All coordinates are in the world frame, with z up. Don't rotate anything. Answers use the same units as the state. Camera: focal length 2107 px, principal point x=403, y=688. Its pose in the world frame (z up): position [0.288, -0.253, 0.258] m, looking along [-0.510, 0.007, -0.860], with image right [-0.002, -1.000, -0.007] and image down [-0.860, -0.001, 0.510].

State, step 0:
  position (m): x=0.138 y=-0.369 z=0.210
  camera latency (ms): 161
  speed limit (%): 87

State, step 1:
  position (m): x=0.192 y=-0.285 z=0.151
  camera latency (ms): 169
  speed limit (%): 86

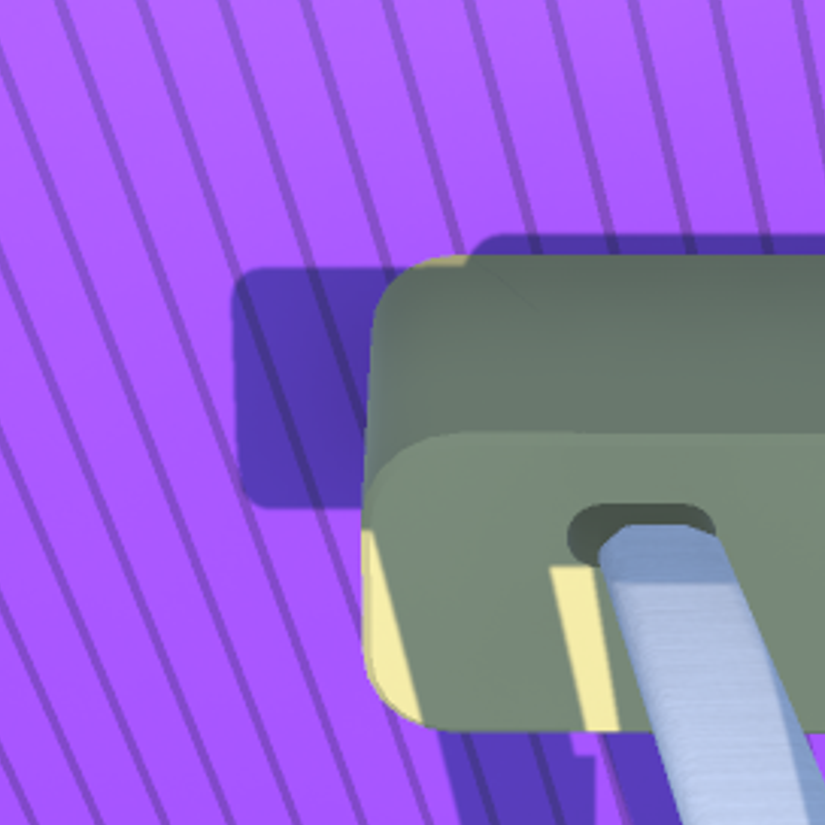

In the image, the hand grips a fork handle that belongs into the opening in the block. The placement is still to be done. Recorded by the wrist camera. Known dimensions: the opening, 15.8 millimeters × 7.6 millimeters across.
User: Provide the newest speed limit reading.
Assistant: 86%
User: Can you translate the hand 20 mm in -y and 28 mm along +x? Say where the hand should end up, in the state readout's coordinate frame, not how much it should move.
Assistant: x=0.220 y=-0.305 z=0.151
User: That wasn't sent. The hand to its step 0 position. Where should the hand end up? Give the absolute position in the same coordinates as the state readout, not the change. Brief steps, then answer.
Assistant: Now at x=0.192 y=-0.285 z=0.151
Move by x=-0.054 y=-0.084 z=0.059
x: 0.192 - 0.054 = 0.138
y: -0.285 - 0.084 = -0.369
z: 0.151 + 0.059 = 0.210
So: x=0.138 y=-0.369 z=0.210
